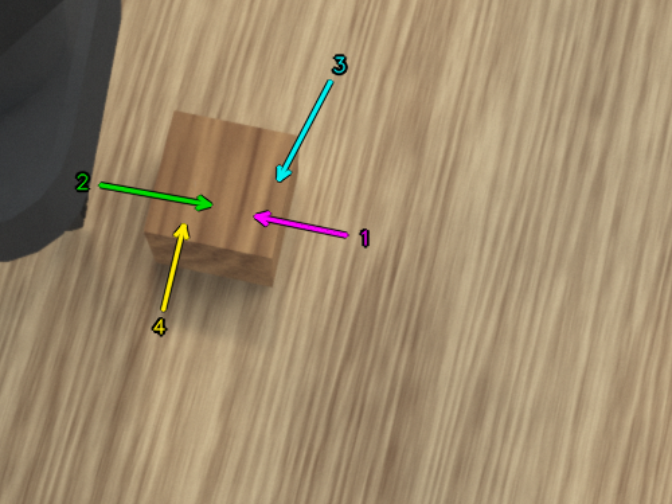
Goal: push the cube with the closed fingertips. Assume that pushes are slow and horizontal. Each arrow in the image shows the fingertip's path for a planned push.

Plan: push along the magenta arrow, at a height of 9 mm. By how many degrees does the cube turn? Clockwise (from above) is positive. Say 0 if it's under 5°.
0
